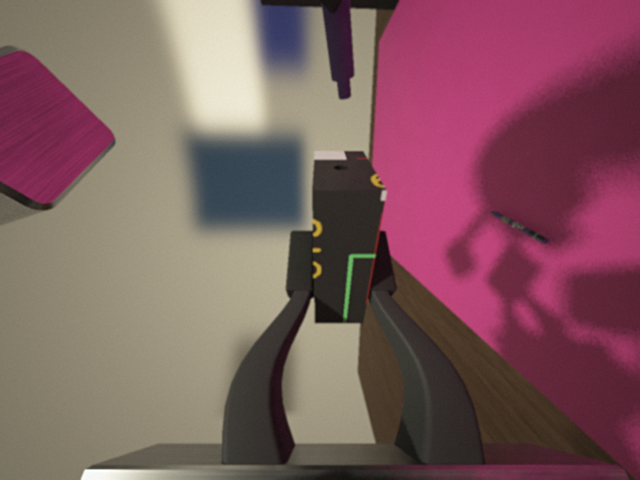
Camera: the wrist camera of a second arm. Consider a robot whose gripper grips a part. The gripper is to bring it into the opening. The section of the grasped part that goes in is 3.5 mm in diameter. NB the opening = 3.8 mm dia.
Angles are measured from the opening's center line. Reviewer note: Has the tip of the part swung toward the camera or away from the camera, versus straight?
The tip has swung 17° away from the camera.
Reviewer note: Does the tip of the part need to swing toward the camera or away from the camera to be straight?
The tip needs to swing 17° toward the camera.
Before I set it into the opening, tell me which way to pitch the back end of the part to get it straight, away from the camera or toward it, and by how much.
Away from the camera by 17°
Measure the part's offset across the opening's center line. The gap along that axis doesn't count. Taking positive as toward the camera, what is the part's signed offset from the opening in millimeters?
-14 mm
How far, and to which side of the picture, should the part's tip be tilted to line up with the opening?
9° to the left
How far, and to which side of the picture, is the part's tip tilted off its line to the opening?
9° to the right
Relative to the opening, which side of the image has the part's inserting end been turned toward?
Right
